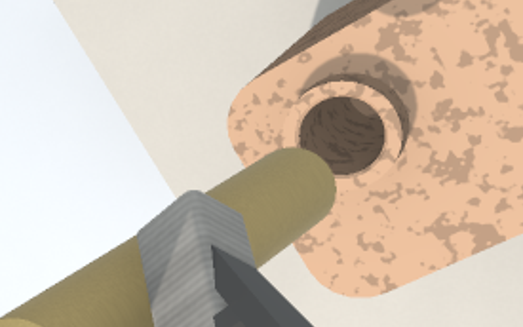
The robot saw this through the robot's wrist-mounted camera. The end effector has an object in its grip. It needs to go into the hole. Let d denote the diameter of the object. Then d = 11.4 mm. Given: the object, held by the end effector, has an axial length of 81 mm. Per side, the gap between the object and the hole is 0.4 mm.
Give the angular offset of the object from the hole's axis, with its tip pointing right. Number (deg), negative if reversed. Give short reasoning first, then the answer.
Tip at (294, 187)
50 mm back along its center line: (146, 288)
If it were straight, that would be at (184, 316)
The difference has a component of 42.8 px left
At about 9.19 px/mm, that's 42.8 / 9.19 = 4.7 mm
Its rear end leans asin(4.7 / 50) = 5° that way, so its tip points right
Answer: +5
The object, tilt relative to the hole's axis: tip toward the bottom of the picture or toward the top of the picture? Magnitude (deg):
2° down
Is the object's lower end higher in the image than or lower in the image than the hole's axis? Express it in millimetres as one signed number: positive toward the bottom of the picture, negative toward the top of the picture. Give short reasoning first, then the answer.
Tip at (294, 187), hole at (340, 136)
Gap along the axis ≈ 29.9 mm
Pushed straight in, it lands at (342, 130)
Its miss has a component of 6.1 px toward the top of the picture
Scale that way ≈ 6.5 px/mm
Offset = 6.1 / 6.5 = 0.9 mm
Answer: -0.9
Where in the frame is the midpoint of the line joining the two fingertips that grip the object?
(121, 278)
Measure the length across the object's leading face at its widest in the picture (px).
72
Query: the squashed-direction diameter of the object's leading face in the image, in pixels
68
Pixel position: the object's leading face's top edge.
(301, 153)
